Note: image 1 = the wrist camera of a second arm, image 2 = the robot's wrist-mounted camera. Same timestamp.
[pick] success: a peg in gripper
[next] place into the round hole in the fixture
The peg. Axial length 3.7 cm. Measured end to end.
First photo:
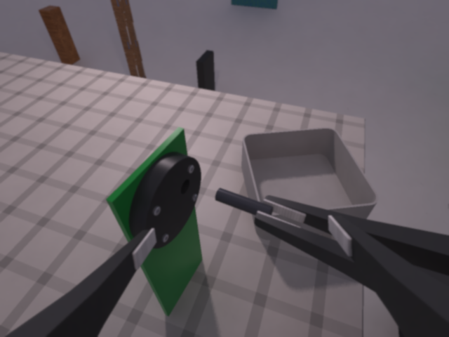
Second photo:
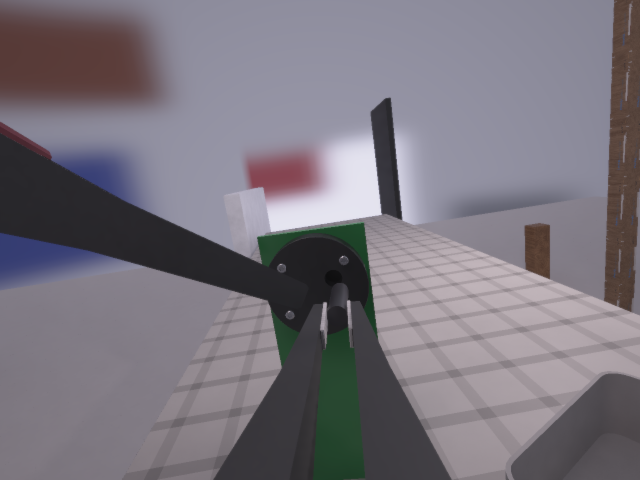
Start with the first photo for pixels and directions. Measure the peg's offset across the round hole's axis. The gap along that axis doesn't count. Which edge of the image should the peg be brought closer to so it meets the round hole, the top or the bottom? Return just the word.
bottom
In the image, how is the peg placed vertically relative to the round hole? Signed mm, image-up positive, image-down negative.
+3.5 mm
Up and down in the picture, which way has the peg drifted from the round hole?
Up
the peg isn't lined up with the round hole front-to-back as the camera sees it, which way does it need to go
forward, toward the camera
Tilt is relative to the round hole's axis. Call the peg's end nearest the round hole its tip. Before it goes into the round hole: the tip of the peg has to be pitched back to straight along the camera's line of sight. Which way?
Toward the lens
